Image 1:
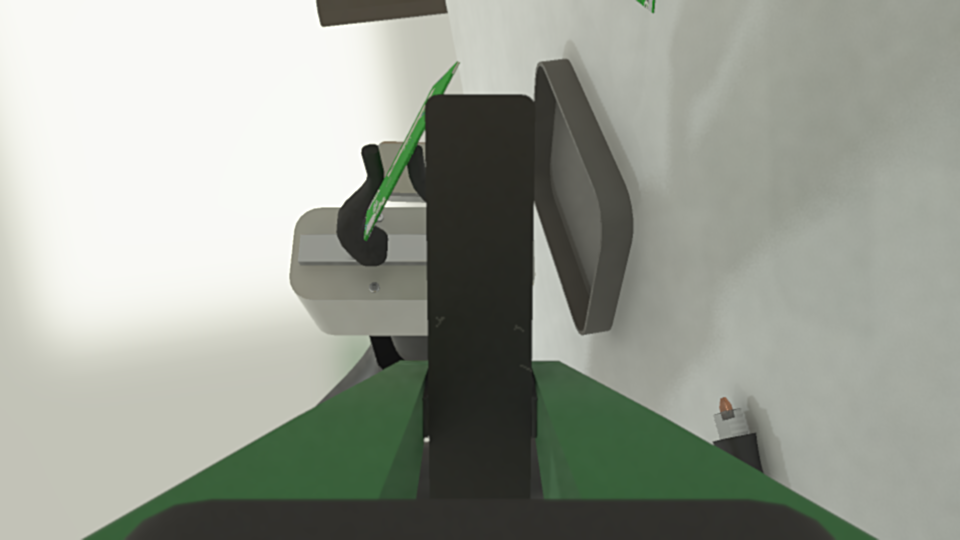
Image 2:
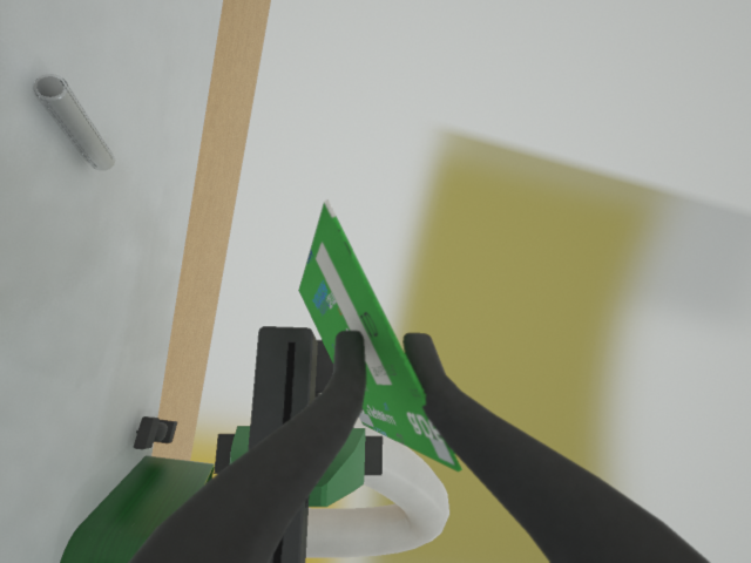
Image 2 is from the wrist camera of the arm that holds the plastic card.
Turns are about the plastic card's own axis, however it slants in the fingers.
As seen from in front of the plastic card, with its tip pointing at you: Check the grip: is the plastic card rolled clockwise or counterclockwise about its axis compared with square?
Clockwise
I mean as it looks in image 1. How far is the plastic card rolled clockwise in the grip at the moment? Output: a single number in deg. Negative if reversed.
29
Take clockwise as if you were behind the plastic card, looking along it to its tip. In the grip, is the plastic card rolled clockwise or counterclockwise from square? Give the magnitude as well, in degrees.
Counterclockwise, 29 degrees
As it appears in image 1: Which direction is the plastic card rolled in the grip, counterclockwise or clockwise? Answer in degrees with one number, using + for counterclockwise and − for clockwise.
-29
